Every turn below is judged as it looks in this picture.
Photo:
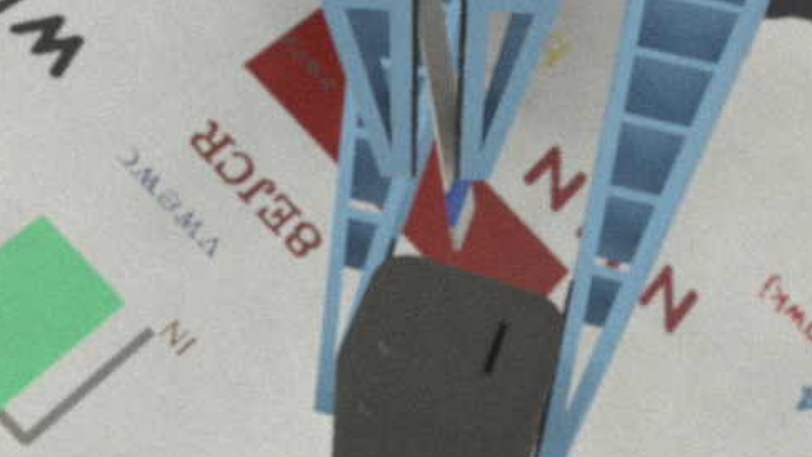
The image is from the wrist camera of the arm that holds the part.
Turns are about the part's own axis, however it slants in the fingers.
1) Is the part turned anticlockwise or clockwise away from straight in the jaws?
clockwise
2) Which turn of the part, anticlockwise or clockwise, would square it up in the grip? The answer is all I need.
anticlockwise
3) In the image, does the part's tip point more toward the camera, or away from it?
away
